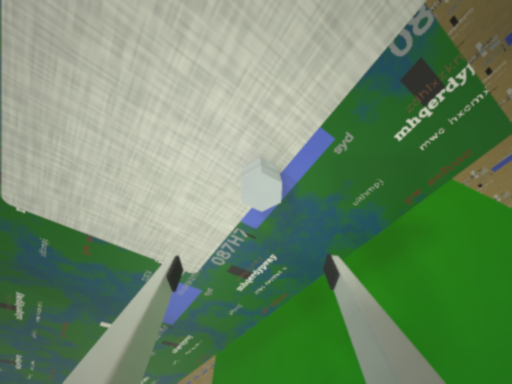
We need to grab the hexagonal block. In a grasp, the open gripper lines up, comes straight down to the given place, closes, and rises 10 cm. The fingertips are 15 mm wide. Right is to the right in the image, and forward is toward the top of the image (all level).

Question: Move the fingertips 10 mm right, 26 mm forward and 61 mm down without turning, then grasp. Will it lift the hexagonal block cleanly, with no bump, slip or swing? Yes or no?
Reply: Yes

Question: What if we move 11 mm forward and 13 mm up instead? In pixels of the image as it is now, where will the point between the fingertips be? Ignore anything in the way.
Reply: (253, 268)

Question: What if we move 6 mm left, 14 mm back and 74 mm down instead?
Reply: (247, 210)
